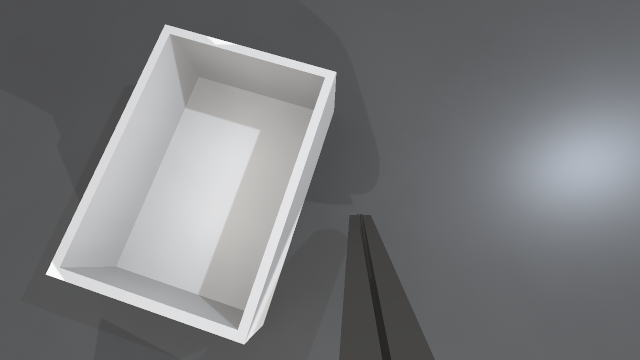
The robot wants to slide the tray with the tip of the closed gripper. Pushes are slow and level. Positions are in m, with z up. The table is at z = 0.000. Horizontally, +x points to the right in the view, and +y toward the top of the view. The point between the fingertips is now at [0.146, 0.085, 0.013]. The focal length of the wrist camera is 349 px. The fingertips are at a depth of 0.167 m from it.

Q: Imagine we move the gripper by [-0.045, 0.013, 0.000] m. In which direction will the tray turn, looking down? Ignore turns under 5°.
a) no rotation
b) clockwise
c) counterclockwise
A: a

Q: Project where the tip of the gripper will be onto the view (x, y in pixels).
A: [266, 195]

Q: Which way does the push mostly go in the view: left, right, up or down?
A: left

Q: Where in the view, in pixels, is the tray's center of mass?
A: [218, 180]
